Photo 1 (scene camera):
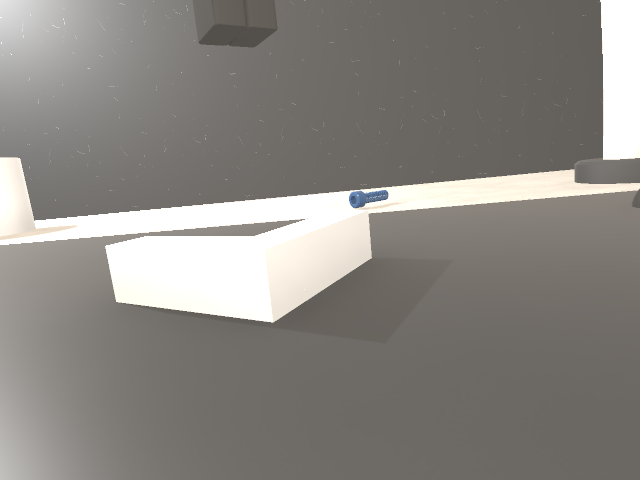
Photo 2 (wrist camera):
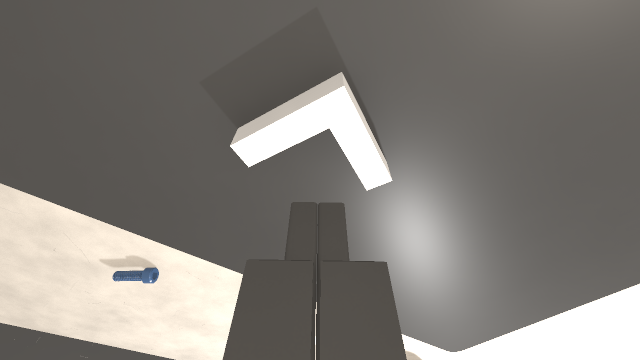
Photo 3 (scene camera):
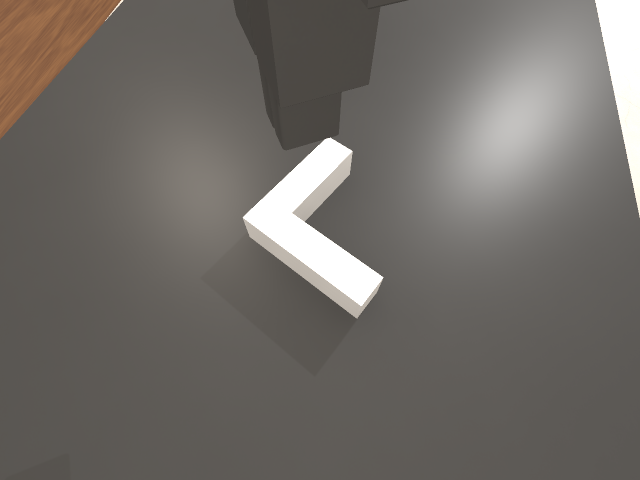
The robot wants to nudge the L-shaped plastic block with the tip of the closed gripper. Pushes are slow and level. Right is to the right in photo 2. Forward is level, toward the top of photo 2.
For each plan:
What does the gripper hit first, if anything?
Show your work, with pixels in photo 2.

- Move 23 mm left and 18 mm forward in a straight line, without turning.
Path of the gripper's tip: (317, 220) to (254, 185)
Height above the table: 88 mm to 88 mm
Nothing is in the way.
Answer: Nothing
